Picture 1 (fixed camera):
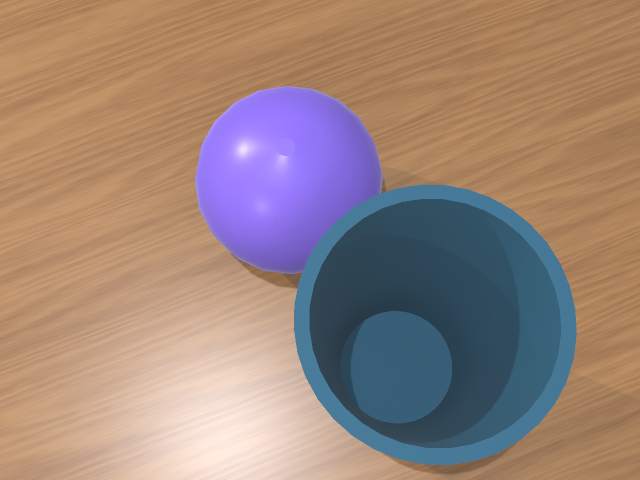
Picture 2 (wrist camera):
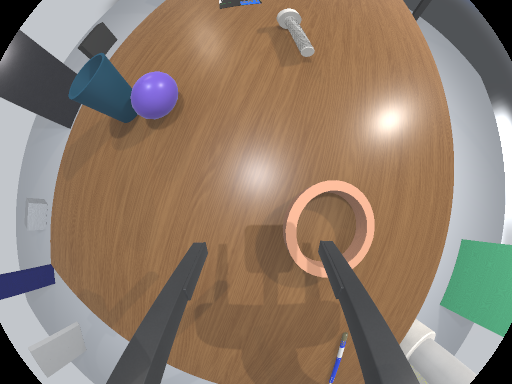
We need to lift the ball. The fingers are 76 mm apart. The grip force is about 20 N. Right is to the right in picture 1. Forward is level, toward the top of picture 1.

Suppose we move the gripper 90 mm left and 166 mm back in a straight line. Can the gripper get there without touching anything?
Yes
